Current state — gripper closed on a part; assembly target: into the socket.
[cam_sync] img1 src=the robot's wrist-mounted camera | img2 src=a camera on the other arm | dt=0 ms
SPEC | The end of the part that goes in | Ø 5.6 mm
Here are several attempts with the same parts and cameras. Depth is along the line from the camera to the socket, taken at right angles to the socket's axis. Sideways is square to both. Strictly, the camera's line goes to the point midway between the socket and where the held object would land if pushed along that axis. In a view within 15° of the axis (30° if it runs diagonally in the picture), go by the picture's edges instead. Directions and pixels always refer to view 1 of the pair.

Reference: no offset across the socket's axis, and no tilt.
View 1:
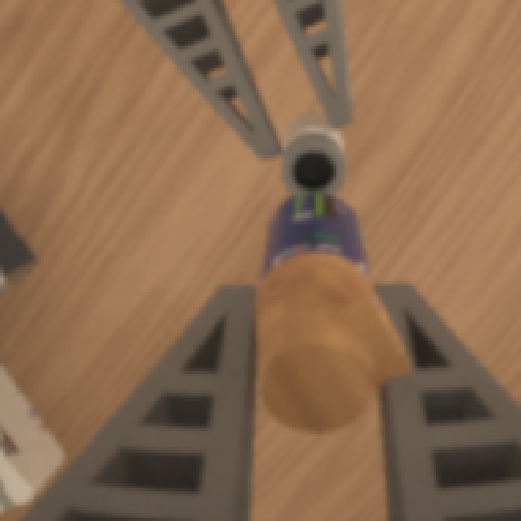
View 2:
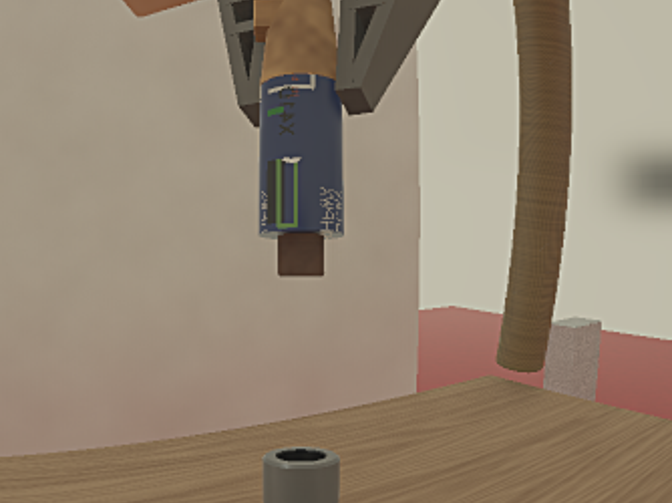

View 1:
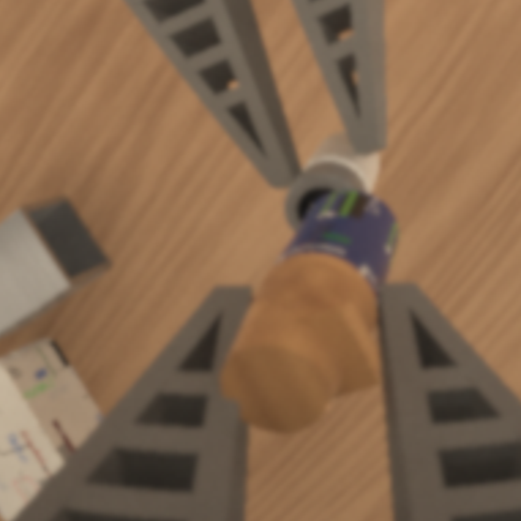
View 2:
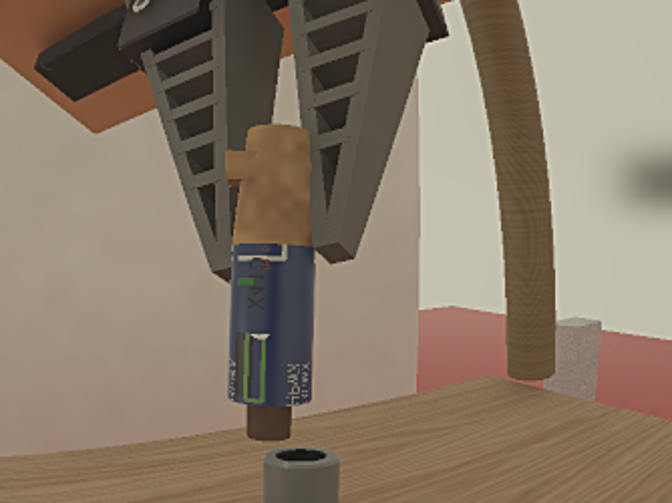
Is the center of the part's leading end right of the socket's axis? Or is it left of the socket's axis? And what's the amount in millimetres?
Right, 4 mm
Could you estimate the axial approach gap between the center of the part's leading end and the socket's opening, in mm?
2 mm

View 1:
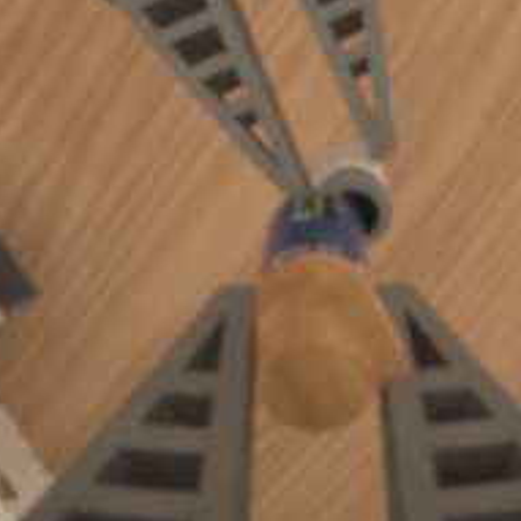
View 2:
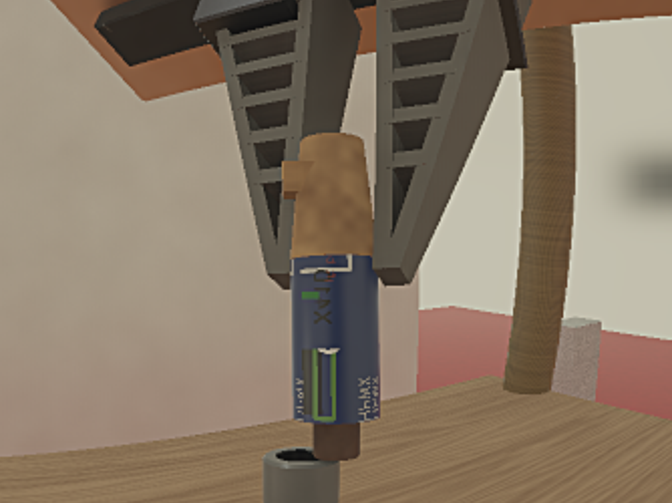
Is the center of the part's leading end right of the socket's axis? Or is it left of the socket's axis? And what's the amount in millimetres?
Left, 4 mm
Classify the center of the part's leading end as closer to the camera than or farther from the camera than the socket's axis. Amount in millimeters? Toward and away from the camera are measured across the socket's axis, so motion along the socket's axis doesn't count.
Farther, 1 mm
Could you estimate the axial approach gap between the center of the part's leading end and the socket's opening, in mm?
0 mm

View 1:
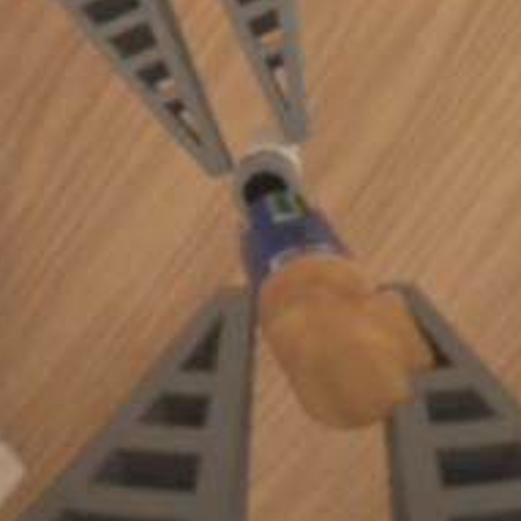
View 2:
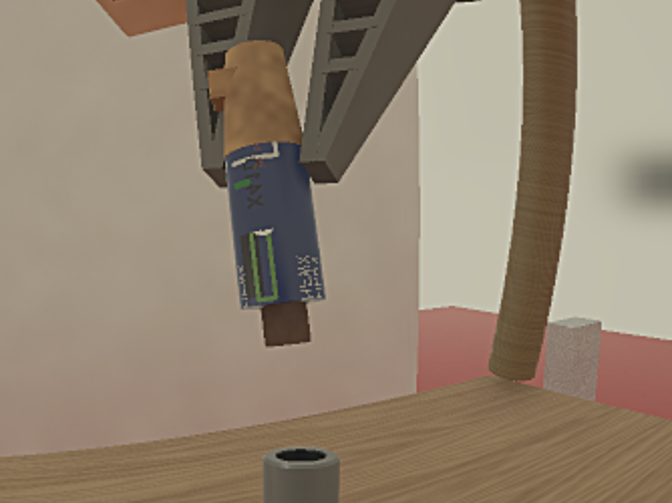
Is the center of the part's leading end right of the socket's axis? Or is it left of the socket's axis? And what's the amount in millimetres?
Right, 1 mm
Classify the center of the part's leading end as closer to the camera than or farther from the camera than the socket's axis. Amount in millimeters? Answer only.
Closer, 1 mm
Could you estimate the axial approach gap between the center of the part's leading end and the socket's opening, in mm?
14 mm

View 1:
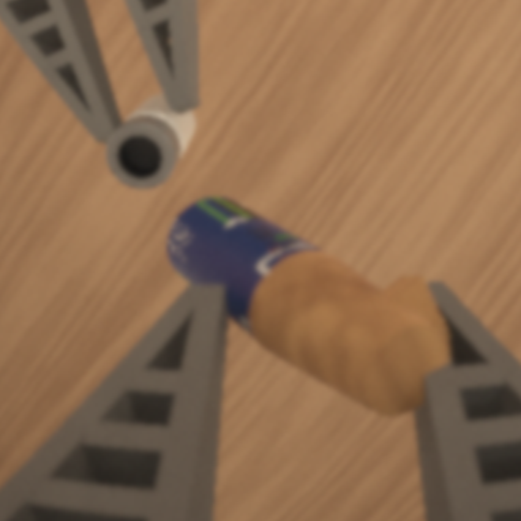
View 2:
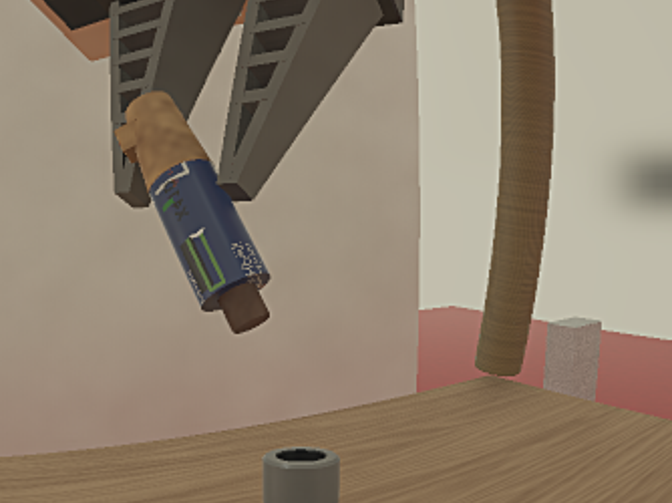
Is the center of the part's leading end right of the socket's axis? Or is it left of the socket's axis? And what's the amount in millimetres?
Right, 10 mm
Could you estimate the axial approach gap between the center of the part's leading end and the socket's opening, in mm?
16 mm
